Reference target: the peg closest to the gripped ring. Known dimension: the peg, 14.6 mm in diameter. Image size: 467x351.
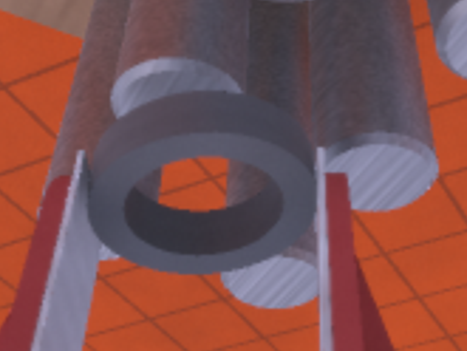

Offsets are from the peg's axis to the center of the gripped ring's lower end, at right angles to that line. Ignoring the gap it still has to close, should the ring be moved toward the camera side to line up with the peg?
No
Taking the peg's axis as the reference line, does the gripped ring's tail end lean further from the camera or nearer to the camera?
nearer
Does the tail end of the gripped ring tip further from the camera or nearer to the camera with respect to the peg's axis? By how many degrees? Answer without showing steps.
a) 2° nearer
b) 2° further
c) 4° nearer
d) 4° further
a
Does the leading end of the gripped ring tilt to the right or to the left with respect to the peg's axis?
left
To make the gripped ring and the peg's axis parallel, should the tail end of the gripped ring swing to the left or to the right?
left
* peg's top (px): (177, 111)
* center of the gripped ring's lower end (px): (203, 164)
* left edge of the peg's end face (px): (118, 106)
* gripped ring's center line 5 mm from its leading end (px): (204, 207)
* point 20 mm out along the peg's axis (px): (154, 287)
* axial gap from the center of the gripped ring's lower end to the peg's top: 7 mm
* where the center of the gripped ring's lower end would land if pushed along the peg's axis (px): (209, 107)
